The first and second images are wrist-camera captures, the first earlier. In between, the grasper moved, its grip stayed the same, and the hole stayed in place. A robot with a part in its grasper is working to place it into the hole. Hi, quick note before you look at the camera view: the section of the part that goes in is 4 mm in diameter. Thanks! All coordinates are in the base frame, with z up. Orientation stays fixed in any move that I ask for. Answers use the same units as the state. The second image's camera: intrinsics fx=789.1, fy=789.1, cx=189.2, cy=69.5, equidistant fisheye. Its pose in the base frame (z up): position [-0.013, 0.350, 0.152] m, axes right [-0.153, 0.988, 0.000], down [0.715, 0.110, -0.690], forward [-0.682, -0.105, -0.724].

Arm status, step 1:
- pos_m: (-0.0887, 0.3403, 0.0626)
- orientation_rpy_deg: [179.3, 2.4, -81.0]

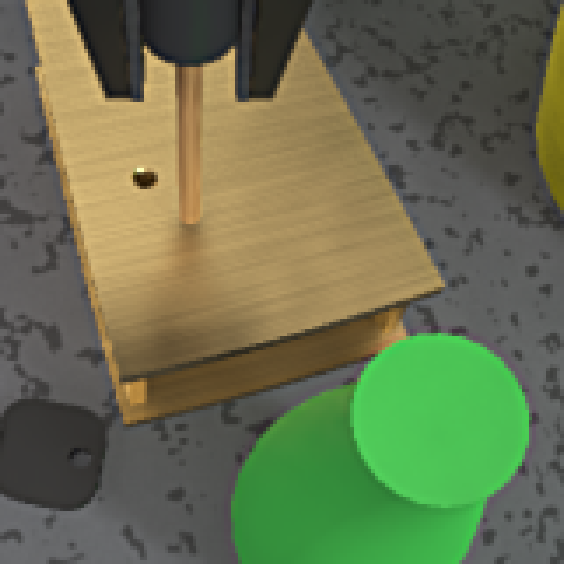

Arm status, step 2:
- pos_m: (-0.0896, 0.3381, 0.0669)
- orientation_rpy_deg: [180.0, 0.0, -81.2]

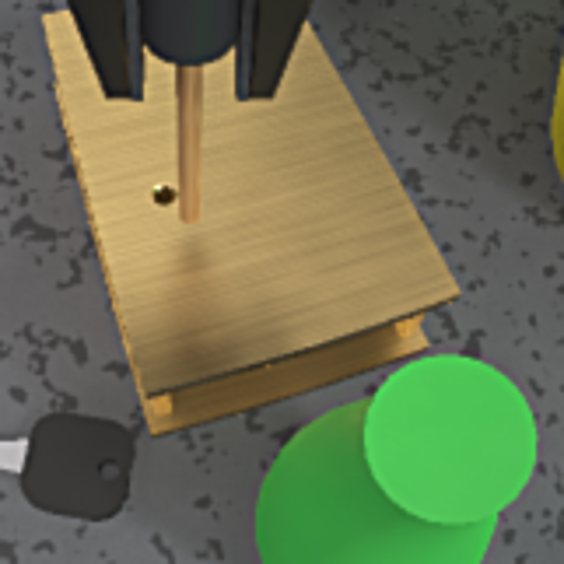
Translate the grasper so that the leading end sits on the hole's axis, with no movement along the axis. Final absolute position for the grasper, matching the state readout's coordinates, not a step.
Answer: (-0.0974, 0.3320, 0.0669)
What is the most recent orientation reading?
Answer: [180.0, 0.0, -81.2]
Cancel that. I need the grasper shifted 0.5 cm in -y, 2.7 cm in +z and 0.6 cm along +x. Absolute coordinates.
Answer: (-0.0836, 0.3331, 0.0939)
